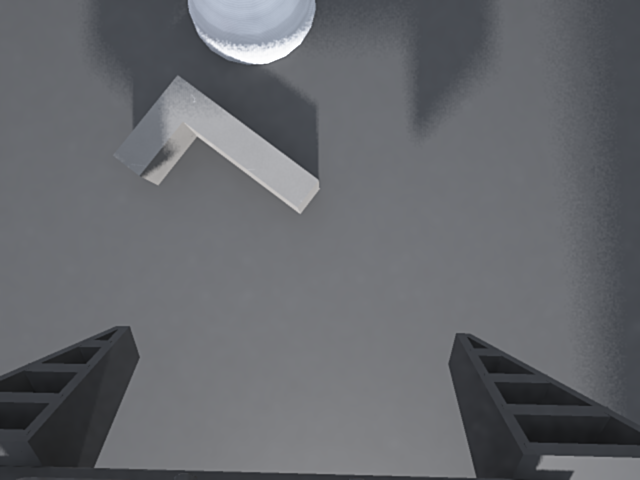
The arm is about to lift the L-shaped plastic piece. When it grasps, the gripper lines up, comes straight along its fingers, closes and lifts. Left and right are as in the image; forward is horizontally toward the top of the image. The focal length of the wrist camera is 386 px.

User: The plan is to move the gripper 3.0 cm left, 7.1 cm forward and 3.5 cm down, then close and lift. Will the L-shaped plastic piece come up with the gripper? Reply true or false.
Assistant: true

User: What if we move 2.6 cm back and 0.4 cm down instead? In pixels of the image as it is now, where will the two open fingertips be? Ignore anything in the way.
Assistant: (138, 420) and (448, 428)
